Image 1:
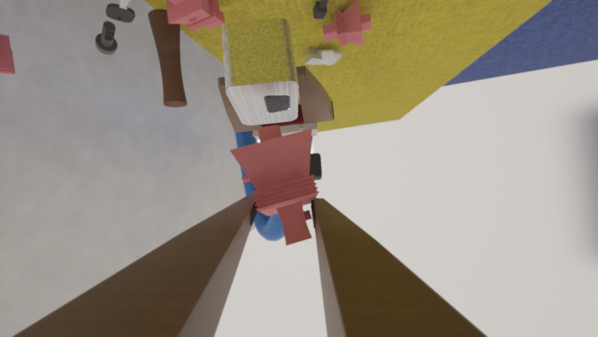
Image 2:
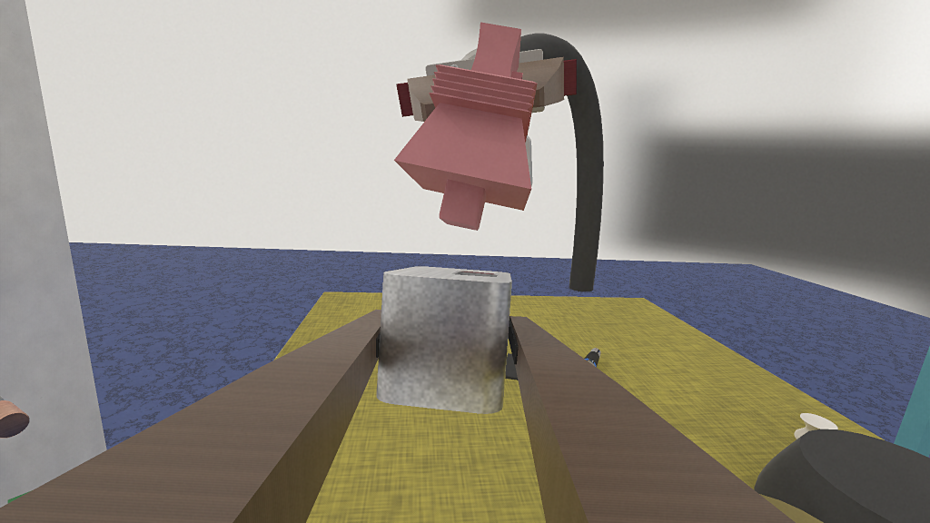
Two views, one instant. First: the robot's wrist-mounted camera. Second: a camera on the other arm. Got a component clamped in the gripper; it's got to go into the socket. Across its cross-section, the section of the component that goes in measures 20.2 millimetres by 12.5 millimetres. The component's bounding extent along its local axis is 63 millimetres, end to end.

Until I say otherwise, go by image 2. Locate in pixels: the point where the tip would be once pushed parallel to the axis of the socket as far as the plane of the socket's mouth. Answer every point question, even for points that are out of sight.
(456, 272)
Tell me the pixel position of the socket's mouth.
(476, 273)
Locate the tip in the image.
(459, 225)
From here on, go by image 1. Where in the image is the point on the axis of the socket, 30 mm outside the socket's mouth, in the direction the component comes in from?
(283, 152)
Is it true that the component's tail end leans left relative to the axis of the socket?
no
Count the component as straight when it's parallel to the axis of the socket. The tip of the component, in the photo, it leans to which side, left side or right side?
left
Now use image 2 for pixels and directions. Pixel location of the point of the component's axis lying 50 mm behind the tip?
(492, 83)
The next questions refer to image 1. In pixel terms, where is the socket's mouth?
(277, 104)
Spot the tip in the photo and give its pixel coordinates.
(269, 132)
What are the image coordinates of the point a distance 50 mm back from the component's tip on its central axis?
(292, 216)
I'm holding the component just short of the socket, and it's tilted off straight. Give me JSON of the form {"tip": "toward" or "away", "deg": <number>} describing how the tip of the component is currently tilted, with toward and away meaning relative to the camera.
{"tip": "away", "deg": 2.7}
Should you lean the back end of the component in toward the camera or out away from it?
away
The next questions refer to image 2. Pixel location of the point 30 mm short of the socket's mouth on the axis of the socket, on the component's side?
(482, 187)
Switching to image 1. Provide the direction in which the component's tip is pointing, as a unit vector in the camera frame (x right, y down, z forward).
[-0.27, -0.93, 0.23]
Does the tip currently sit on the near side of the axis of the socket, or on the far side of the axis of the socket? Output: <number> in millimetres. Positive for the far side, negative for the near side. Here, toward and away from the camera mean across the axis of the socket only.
+1.5
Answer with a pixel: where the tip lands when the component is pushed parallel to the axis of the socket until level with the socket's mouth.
(266, 106)
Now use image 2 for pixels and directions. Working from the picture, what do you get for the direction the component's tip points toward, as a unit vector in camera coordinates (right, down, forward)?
[-0.23, 0.97, 0.01]
